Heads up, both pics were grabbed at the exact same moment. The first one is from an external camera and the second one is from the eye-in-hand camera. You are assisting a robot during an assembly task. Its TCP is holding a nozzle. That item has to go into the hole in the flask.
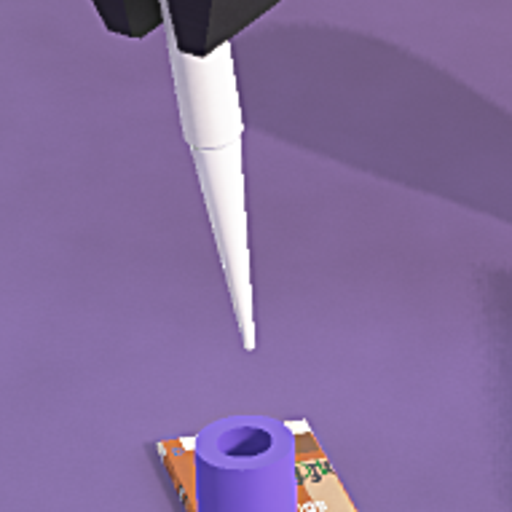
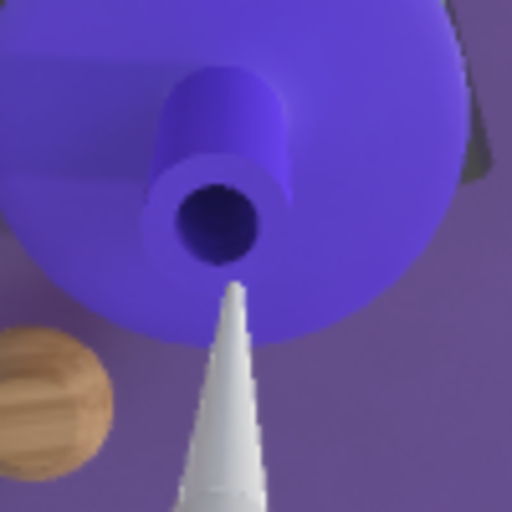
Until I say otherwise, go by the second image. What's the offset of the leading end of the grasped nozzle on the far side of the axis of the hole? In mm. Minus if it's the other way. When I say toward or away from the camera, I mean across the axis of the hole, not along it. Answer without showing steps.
0.3

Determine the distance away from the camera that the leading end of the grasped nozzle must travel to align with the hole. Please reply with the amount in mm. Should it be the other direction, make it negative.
-0.3

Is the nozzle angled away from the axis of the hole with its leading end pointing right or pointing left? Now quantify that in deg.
right, 0.8 degrees

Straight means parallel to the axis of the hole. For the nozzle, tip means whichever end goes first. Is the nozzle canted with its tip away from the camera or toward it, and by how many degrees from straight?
Tip toward the camera, 9.0°

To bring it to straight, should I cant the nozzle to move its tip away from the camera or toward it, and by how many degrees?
Tip away from the camera, 9.0°
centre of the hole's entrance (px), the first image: (244, 441)
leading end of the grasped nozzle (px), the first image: (249, 346)
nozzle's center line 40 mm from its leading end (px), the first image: (206, 95)
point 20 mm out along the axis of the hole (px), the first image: (240, 313)
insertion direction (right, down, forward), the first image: [-0.01, 0.94, 0.34]
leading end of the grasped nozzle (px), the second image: (234, 288)
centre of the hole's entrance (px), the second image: (217, 225)
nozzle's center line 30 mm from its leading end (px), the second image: (222, 498)
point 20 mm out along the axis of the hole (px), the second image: (213, 302)
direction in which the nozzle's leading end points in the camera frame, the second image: [-0.01, -0.32, 0.95]
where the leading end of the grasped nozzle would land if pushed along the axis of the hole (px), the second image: (235, 229)
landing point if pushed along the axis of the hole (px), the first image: (252, 446)

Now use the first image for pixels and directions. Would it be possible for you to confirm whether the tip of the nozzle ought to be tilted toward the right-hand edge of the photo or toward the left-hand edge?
It ought to be tilted toward the left-hand edge.

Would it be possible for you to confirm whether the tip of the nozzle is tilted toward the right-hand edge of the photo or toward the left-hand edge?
It is tilted toward the right-hand edge.
